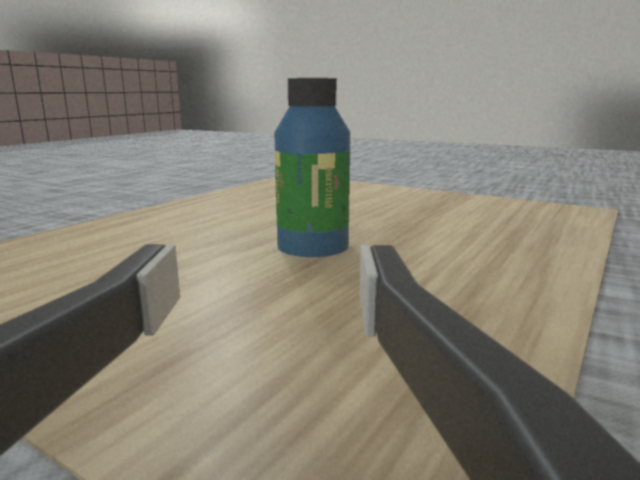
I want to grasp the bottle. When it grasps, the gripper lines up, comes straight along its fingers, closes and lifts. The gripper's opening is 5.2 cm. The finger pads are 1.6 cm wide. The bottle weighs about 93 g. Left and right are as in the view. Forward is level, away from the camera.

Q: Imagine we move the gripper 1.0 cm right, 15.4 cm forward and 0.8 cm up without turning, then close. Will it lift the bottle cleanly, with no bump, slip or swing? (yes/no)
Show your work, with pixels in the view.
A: Open fingertips: (268, 165) and (357, 165)
Their height above the table: 5.1 cm
Way in: clear.
The fingers overlap it by 1.7 cm from their tips.
Width at the pads: 4.2 cm
Once gripped, the pads press on it about 15° from head-on.
Weight: about 93 g
Center of mass: (312, 176)
The pads can hold that.
Answer: yes
